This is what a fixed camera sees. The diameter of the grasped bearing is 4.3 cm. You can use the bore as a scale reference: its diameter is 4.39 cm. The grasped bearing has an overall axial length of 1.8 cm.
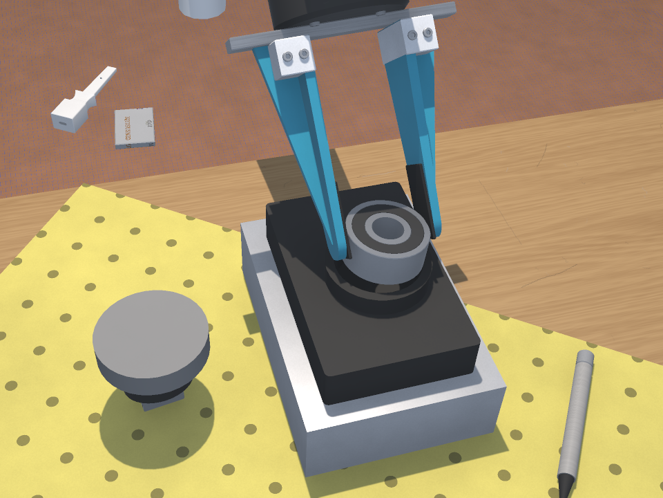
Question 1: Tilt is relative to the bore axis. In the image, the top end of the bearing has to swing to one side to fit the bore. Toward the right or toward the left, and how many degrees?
Toward the left, 5°

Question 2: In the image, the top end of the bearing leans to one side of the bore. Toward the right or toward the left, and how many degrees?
Toward the right, 5°

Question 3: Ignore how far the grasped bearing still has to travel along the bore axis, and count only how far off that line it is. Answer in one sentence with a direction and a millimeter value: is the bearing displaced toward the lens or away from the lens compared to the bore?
It is displaced 2 mm away from the lens.

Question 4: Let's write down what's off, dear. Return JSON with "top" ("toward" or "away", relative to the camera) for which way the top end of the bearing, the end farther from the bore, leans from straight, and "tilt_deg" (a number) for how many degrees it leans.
{"top": "away", "tilt_deg": 3}

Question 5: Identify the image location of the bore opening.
(378, 259)

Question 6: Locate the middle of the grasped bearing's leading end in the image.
(382, 254)

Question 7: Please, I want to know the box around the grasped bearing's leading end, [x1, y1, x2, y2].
[340, 225, 423, 284]

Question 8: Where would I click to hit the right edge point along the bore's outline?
(421, 264)

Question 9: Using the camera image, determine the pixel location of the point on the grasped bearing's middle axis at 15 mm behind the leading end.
(387, 232)

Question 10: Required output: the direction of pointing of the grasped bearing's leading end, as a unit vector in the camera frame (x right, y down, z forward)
[-0.12, 0.73, 0.68]

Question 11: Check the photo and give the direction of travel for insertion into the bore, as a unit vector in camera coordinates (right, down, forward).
[-0.04, 0.71, 0.71]

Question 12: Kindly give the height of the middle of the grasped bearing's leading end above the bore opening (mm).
2 mm

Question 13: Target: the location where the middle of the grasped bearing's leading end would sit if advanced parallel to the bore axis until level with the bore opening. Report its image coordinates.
(381, 257)

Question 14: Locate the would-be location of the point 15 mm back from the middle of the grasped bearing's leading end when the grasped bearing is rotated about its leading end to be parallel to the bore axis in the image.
(384, 233)
